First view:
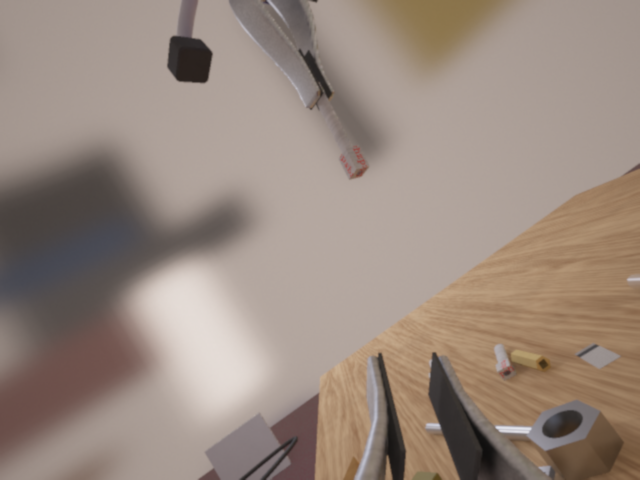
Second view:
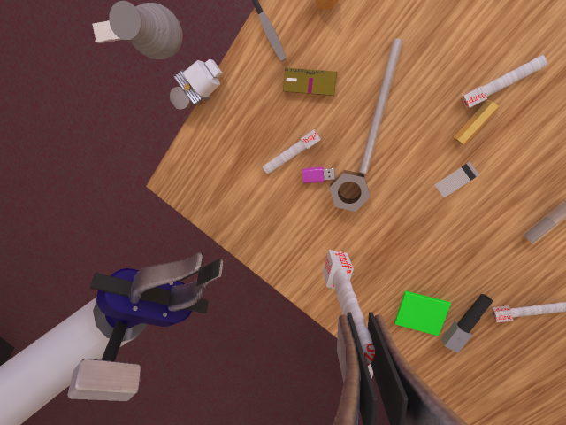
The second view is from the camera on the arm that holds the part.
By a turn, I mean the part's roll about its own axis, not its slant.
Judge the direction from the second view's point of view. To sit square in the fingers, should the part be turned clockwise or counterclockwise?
Counterclockwise
